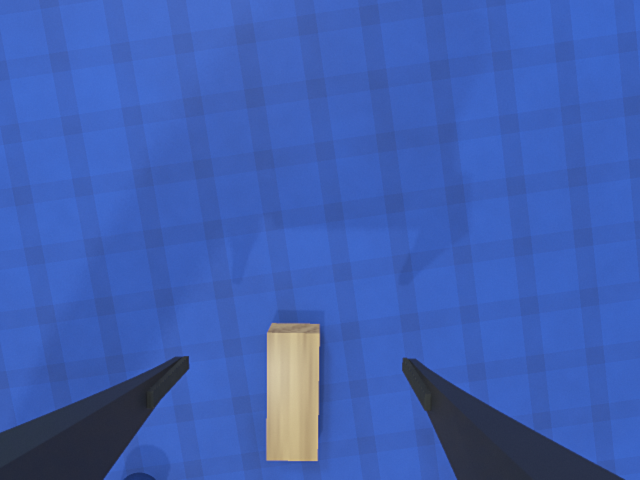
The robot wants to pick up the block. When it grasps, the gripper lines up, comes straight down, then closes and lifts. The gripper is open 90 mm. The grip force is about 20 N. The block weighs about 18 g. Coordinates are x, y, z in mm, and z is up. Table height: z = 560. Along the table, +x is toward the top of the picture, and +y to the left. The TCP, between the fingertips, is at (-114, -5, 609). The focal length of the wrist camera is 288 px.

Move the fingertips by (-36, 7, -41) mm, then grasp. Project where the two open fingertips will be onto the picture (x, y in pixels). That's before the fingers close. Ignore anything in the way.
(212, 388) and (369, 390)

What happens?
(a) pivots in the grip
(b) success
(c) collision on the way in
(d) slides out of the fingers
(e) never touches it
b
